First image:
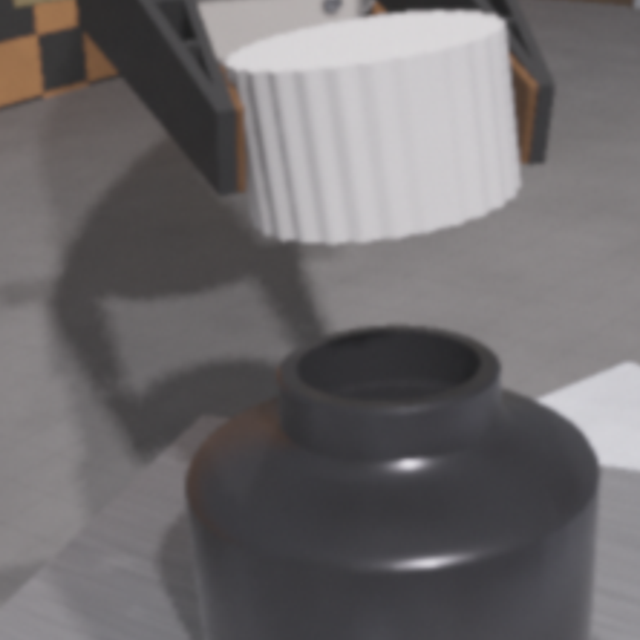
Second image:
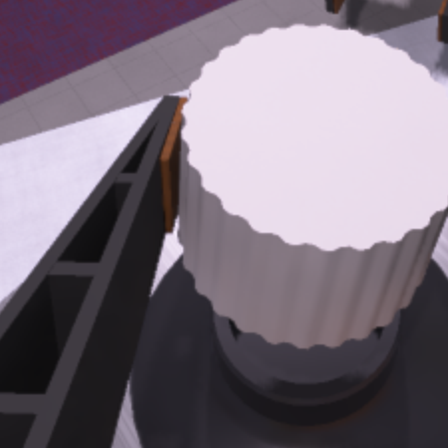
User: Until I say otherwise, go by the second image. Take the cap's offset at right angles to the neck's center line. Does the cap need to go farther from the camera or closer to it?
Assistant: Farther from the camera, by 2 mm.
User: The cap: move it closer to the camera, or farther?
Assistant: Farther
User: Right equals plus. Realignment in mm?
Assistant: 1 mm
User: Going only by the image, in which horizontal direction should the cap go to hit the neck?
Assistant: Rightward
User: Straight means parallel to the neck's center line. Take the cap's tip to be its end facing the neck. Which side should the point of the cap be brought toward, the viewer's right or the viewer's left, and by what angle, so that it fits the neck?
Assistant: The viewer's right, 6°
